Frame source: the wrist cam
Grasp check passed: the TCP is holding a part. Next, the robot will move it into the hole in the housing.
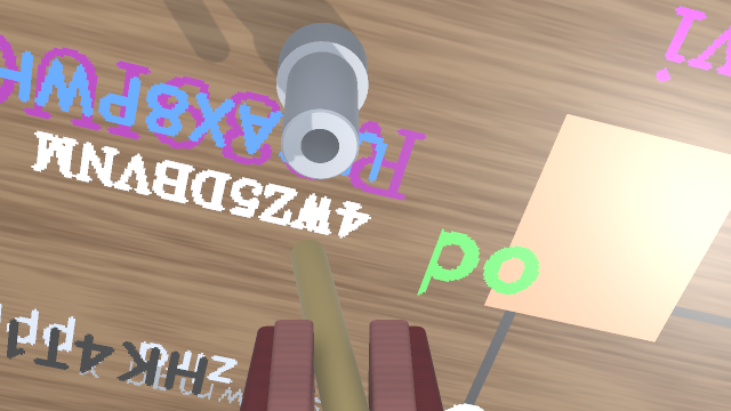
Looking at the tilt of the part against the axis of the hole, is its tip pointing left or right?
Left
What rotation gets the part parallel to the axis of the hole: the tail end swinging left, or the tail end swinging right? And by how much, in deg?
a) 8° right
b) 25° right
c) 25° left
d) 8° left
d
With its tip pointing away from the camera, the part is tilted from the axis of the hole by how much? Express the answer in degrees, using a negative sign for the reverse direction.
6
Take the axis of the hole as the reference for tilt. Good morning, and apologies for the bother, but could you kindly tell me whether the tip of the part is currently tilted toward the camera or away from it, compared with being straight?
Away
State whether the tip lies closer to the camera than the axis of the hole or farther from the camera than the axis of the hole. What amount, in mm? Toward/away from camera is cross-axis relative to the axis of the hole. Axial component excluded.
19.9 mm farther
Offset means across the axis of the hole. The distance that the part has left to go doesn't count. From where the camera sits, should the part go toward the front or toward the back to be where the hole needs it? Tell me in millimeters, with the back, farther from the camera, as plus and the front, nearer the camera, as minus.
-19.9 mm
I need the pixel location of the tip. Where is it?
(308, 255)
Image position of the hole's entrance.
(320, 146)
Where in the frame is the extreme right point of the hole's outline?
(339, 147)
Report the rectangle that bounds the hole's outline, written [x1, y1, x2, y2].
[300, 128, 339, 163]
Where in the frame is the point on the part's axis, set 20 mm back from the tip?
(322, 314)
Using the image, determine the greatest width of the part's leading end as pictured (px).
35
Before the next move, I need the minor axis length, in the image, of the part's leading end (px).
31
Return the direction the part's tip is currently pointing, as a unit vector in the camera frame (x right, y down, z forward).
[-0.14, -0.49, 0.86]
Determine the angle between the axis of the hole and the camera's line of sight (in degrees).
28
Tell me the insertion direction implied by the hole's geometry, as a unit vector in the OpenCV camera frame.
[0.00, -0.58, 0.81]
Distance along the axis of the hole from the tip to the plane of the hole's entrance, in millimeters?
3.0 mm
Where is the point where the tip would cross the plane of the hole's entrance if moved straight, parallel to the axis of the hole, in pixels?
(308, 245)
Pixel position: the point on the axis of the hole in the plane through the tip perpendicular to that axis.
(319, 154)
